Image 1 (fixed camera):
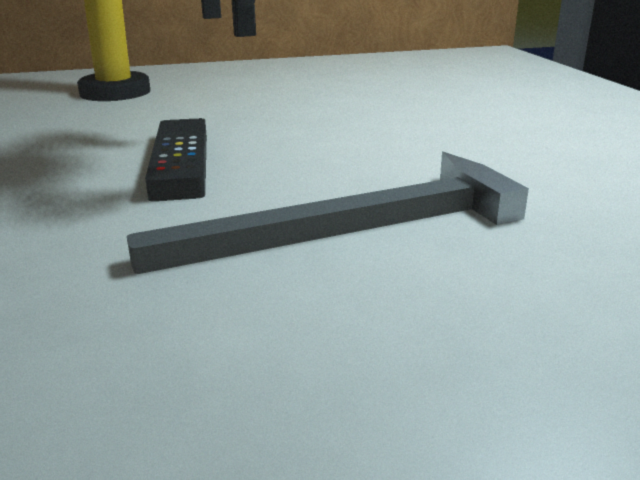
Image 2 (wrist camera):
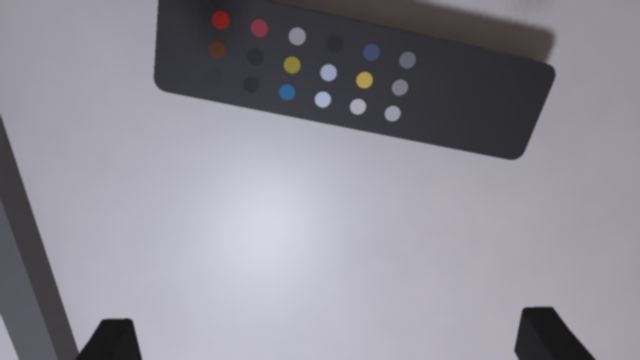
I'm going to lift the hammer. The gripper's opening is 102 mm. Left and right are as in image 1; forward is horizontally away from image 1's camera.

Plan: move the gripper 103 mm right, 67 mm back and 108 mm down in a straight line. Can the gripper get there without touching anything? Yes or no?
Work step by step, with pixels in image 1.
Path of the gripper's tip: (227, 26) to (352, 174)
Height above the table: 120 mm to 12 mm
After 155 mm, a finger hits the hammer at (385, 190).
Answer: No
